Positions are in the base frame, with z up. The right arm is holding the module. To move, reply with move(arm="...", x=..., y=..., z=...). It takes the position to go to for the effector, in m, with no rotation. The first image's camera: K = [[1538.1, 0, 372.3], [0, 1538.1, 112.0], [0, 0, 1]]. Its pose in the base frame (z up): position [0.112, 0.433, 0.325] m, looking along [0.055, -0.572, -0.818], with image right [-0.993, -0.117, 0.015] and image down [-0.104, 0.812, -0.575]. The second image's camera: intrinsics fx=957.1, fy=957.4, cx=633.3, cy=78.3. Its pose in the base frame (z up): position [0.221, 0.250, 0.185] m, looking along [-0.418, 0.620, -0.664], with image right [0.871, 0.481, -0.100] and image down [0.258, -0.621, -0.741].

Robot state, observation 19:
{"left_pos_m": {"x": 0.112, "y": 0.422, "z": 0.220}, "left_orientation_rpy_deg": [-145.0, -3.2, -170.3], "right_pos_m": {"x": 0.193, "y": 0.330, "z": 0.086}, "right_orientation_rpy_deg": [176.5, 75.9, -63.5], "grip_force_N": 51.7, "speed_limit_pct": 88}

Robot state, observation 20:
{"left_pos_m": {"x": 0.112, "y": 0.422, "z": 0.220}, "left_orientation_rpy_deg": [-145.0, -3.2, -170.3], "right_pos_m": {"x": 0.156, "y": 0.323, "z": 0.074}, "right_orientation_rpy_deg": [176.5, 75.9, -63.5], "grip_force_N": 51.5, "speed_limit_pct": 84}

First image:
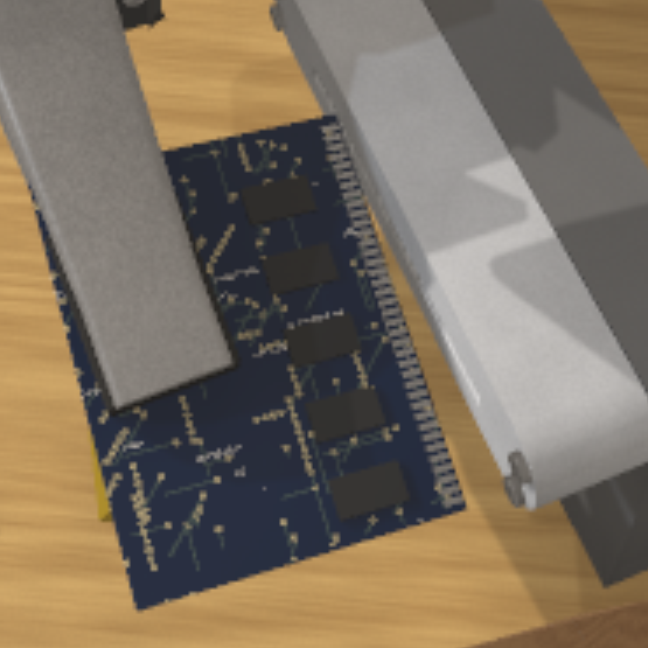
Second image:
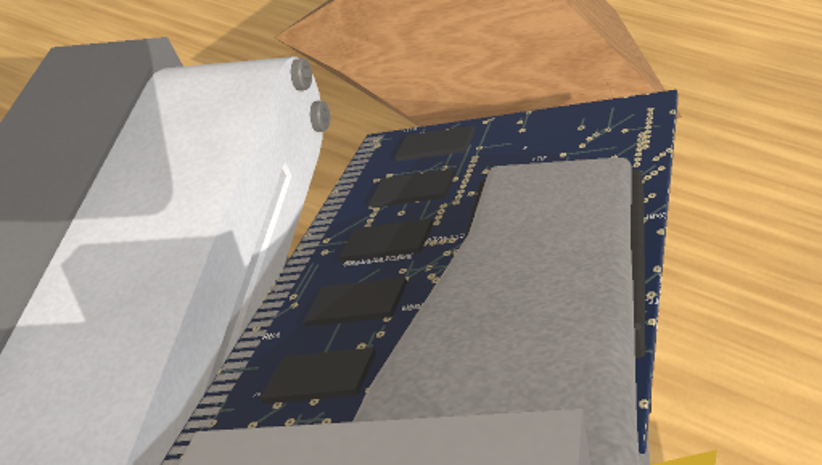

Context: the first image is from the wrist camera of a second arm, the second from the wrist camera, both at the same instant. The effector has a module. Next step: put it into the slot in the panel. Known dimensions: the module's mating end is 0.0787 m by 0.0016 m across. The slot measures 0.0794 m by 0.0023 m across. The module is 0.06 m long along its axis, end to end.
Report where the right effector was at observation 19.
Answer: {"x": 0.193, "y": 0.330, "z": 0.086}
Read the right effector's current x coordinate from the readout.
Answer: 0.156
